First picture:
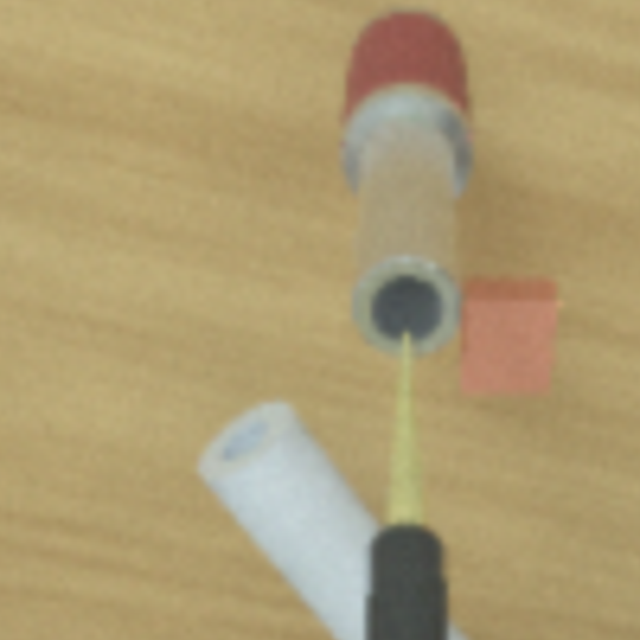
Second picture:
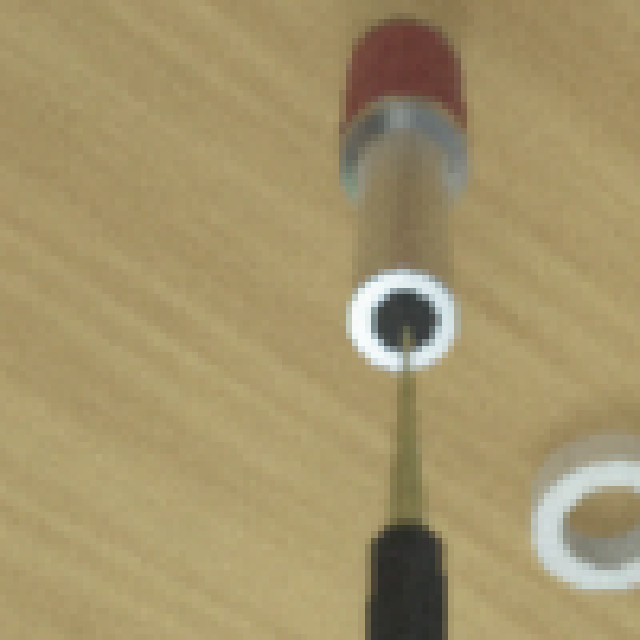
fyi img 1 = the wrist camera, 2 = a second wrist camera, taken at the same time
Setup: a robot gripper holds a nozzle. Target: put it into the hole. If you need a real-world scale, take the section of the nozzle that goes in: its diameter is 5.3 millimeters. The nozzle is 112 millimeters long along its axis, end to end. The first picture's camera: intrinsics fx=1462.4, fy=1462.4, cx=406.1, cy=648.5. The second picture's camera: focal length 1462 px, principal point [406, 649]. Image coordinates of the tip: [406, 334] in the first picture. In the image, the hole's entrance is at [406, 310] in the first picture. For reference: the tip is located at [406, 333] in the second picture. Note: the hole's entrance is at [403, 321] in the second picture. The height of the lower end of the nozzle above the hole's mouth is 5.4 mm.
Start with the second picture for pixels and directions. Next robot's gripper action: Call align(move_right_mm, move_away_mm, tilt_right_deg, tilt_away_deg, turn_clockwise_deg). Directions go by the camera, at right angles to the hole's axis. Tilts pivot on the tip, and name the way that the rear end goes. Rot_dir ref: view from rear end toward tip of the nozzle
align(-0.4, 0.9, 0, 0, 0)
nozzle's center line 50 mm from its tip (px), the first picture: [406, 539]
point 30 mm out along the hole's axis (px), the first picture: [406, 417]
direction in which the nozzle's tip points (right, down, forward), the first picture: [0.00, -0.64, 0.77]
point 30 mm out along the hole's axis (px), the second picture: [403, 430]
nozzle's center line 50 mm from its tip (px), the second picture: [406, 538]
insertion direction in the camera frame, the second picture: [0.00, -0.64, 0.77]
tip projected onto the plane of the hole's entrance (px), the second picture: [406, 315]
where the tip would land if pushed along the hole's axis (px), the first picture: [406, 316]
